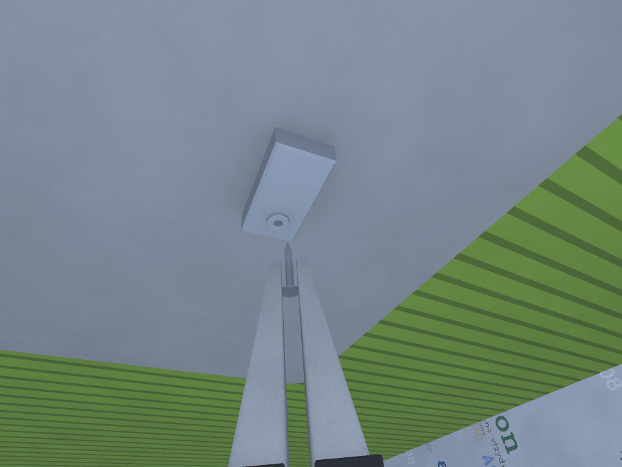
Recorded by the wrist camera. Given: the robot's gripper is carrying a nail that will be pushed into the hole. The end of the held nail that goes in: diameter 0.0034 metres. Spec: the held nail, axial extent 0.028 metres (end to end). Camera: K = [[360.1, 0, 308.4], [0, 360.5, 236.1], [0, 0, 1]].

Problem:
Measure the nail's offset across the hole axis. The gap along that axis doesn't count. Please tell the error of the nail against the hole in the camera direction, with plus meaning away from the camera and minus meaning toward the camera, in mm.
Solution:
+4.1 mm
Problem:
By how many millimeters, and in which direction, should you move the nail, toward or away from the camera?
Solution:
4.1 mm toward the camera
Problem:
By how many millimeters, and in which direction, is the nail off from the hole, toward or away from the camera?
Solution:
4.1 mm away from the camera
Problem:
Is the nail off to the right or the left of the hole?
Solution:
It's off to the right.
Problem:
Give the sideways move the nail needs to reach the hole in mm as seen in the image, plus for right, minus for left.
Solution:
-4.0 mm
